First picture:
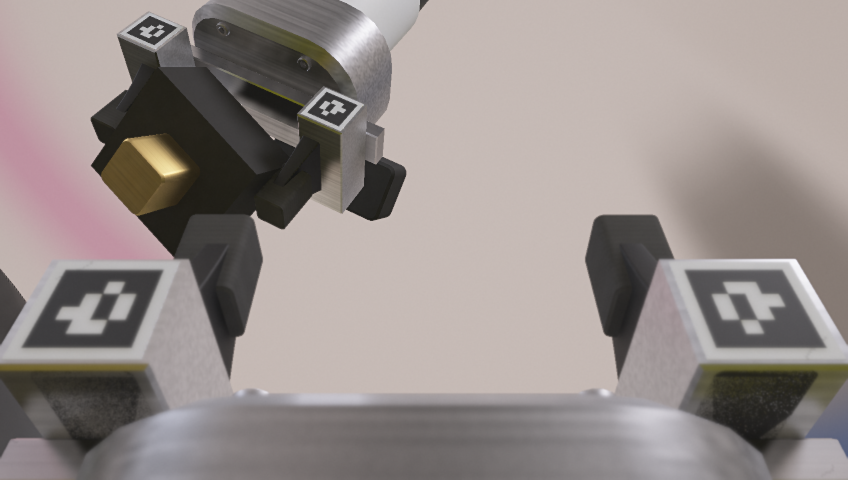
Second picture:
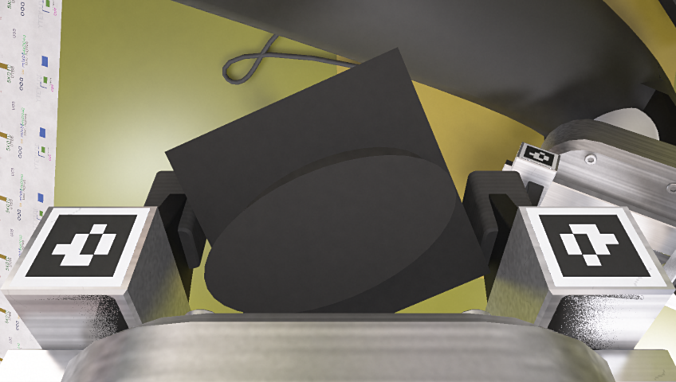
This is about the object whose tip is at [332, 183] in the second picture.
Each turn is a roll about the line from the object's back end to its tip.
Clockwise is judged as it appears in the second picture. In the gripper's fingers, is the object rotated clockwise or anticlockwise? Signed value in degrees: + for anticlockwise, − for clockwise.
24
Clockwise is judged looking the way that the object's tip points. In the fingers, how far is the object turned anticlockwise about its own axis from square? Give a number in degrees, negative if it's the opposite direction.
24
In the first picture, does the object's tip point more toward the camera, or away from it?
Toward
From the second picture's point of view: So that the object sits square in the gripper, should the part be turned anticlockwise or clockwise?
Clockwise
